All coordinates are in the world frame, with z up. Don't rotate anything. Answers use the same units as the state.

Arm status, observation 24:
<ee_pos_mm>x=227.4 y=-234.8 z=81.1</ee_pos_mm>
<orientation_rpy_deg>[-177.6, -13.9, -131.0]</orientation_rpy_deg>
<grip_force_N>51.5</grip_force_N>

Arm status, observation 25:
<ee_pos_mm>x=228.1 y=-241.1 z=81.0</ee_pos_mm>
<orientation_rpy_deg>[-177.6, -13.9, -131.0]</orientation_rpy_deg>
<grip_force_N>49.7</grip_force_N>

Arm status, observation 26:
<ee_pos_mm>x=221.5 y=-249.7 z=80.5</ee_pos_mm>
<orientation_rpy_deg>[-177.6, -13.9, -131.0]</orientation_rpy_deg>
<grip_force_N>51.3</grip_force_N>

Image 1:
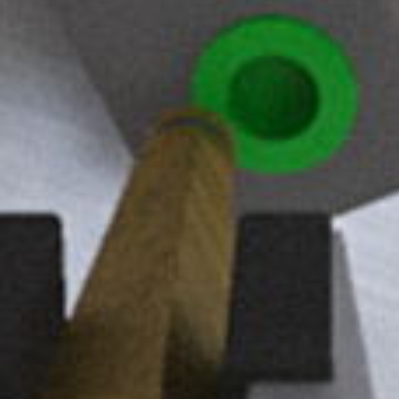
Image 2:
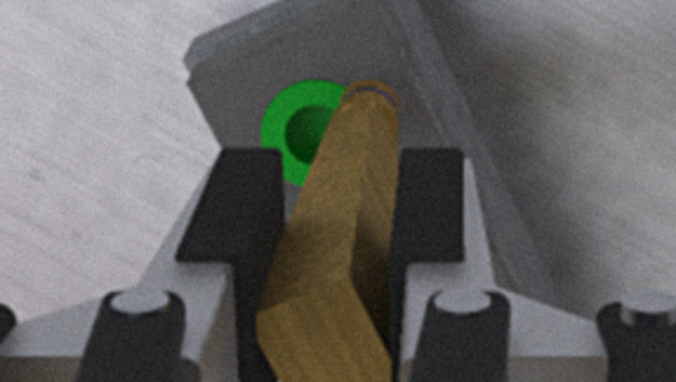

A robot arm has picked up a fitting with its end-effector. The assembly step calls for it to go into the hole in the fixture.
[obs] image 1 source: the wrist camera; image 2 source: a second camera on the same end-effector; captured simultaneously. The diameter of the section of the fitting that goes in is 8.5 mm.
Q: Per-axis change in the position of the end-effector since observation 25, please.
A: x=-6.6 y=-8.6 z=-0.5
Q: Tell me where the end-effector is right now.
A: x=221.5 y=-249.7 z=80.5
